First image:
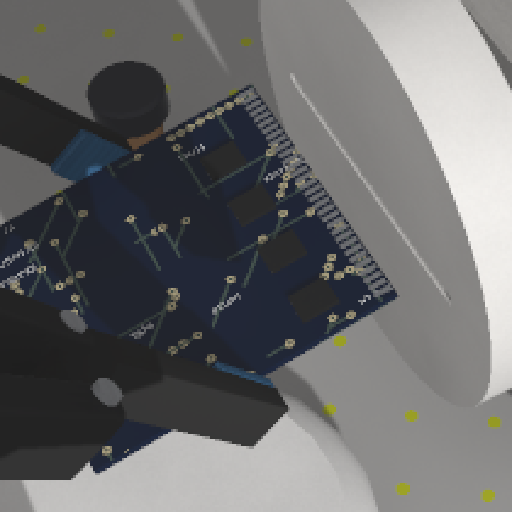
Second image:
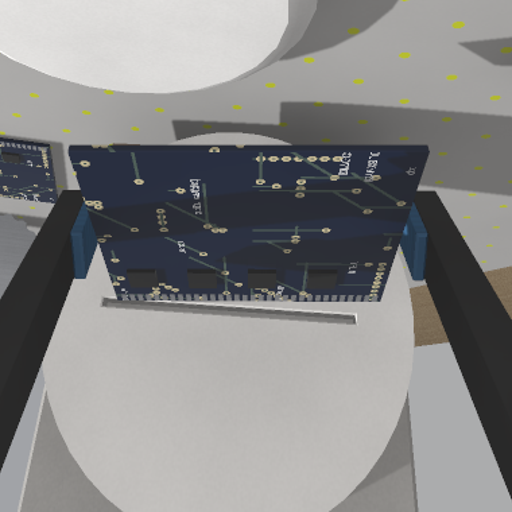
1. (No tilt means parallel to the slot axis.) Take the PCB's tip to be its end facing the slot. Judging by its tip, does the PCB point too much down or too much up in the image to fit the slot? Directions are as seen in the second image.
down

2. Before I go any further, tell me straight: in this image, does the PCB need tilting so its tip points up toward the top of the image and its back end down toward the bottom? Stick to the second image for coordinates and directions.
Yes

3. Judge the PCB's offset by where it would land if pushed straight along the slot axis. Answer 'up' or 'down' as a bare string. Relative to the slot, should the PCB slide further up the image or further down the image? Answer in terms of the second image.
down

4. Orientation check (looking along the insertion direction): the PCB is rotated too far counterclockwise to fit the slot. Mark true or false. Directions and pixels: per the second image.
True

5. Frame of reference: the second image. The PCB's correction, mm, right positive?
-5.6 mm
